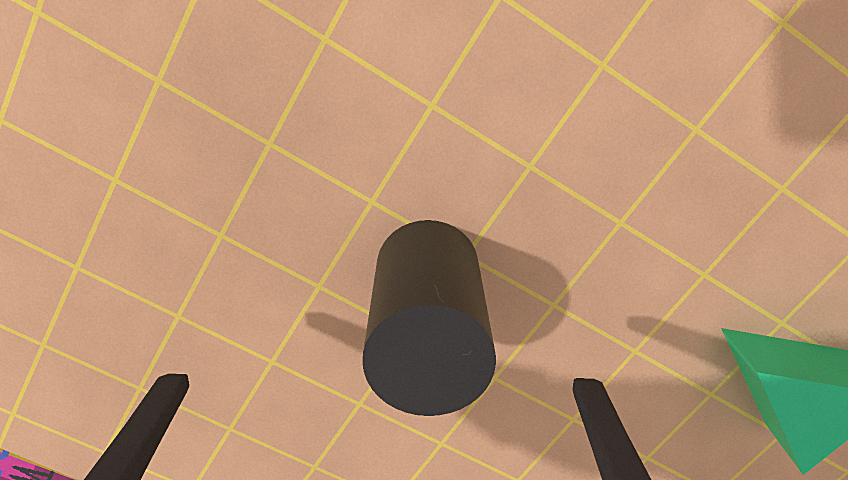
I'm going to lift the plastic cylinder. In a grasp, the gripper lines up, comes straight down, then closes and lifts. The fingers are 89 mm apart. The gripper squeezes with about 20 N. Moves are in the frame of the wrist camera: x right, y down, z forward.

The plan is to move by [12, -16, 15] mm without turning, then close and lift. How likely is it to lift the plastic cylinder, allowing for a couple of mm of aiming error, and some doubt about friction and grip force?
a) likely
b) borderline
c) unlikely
a
